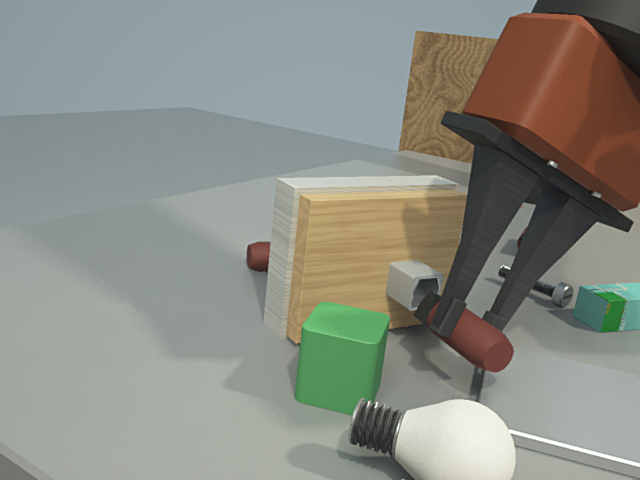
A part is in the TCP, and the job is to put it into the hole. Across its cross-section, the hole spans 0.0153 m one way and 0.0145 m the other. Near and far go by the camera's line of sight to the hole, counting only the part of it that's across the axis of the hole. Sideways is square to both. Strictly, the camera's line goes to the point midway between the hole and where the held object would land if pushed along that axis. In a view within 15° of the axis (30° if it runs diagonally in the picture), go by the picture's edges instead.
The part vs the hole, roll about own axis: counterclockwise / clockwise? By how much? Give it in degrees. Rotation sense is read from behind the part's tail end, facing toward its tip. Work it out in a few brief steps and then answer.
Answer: Across its tip, its midline runs from (423, 319) to (437, 293)
Matched to the hole, that would run from (427, 319) to (433, 293)
So it's rolled about 23° clockwise
Final answer: Clockwise, 23°
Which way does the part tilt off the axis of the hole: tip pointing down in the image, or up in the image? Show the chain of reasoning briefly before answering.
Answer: Tip at (430, 306)
30 mm back along its center line: (470, 336)
If it were straight, that would be at (473, 333)
The difference has a component of 3.3 px down in the image
At about 2.29 px/mm, that's 3.3 / 2.29 = 1.4 mm
Its tail end leans asin(1.4 / 30) = 3° that way, so its tip points up in the image
Final answer: Up
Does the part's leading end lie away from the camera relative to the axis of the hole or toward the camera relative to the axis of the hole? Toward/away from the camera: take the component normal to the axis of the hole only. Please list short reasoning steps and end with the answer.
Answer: Tip at (430, 306), hole at (426, 292)
Gap along the axis ≈ 9.4 mm
Pushed straight in, it lands at (418, 299)
Its miss has a component of 3.3 px toward the camera
Scale that way ≈ 1.47 px/mm
Offset = 3.3 / 1.47 = 2.2 mm
Final answer: Toward
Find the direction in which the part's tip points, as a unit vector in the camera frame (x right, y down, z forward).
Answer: [-0.45, -0.35, 0.82]
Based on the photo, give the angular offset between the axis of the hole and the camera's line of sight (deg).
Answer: 46°
